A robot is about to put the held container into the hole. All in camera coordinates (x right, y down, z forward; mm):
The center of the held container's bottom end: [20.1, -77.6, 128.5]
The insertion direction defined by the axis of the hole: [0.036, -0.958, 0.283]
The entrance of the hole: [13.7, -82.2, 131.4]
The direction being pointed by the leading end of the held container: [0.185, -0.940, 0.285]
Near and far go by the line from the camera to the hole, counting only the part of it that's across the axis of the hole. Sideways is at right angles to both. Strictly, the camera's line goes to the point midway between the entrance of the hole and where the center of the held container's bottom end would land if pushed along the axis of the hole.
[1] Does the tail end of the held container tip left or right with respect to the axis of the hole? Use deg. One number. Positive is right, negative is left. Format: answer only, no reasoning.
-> -8
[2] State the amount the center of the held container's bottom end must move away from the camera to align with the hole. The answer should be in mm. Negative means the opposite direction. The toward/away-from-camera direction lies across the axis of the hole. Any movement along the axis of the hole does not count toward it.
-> +0.7
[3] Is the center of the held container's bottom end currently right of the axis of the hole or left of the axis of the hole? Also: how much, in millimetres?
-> right, 6.7 mm
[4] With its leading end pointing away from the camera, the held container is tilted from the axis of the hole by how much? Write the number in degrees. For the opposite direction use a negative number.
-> +1
